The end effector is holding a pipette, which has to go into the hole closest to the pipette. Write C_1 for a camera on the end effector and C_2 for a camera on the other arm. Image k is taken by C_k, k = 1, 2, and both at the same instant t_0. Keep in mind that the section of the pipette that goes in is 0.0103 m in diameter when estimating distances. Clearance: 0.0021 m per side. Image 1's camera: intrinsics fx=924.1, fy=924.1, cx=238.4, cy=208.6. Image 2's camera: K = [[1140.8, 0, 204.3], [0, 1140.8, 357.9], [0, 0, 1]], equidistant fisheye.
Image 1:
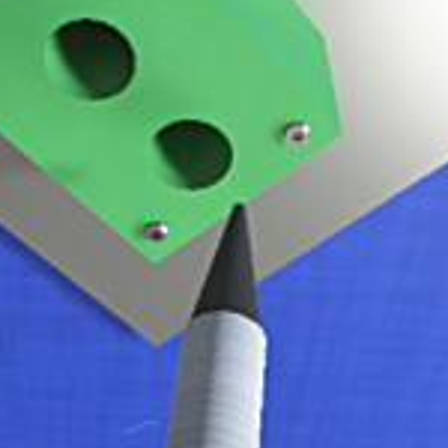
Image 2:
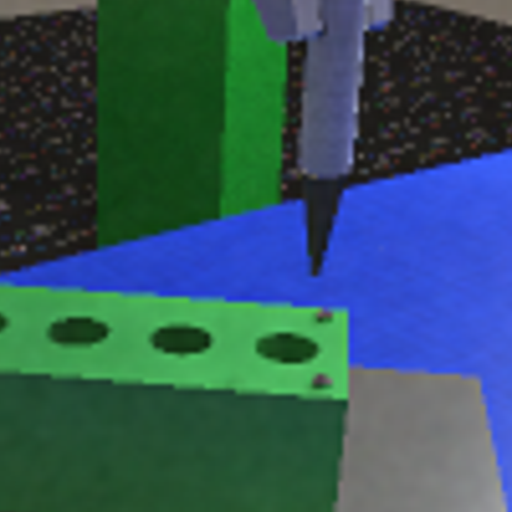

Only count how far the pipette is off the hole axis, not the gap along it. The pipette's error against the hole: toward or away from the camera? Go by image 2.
Away
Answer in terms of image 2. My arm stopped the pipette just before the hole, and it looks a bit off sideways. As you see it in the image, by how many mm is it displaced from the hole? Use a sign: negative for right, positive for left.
-4.8 mm
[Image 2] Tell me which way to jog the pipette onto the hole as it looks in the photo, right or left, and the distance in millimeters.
Left, 4.8 millimeters
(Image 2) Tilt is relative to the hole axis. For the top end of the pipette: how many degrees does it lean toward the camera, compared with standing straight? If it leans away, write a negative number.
+7°
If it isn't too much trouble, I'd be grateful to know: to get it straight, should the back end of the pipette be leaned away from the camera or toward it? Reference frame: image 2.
Away
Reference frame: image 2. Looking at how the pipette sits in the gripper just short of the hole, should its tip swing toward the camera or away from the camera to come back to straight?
Its tip should swing 7° toward the camera.
